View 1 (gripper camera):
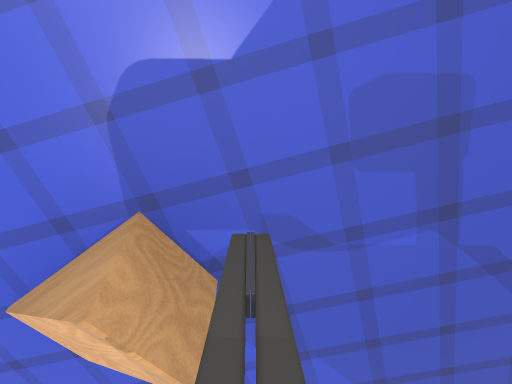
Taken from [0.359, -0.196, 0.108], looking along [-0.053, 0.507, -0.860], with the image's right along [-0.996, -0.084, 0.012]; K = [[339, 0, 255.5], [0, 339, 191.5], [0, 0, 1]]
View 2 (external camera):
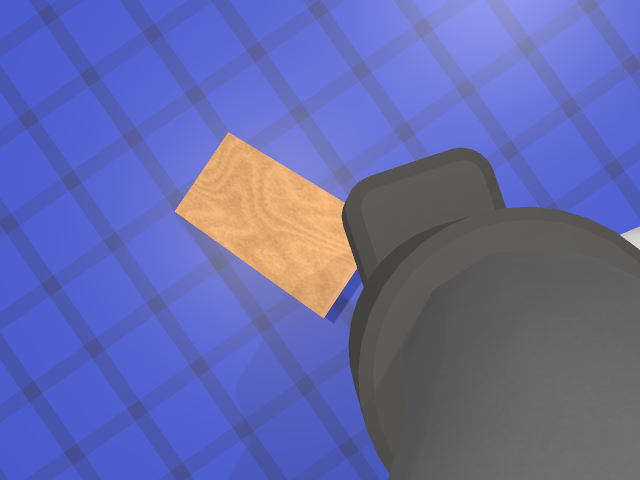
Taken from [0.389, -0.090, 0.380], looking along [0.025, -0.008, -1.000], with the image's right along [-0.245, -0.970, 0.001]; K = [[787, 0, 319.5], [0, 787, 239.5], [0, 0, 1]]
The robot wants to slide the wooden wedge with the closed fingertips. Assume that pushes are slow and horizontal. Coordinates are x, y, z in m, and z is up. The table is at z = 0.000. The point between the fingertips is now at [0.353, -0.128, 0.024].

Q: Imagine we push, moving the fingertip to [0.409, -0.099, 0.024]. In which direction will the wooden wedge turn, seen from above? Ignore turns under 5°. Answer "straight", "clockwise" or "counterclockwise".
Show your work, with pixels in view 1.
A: The push goes from [250, 243] to [86, 297].
In view 1, it goes mostly left.
The center of mass is at [117, 313]. Projected to the push's height, it's at [110, 328].
The push's line passes above the center of mass.
Pushing left, above the center of mass, turns it counterclockwise.
Answer: counterclockwise

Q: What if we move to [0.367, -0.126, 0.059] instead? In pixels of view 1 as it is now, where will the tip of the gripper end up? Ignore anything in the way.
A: [191, 344]
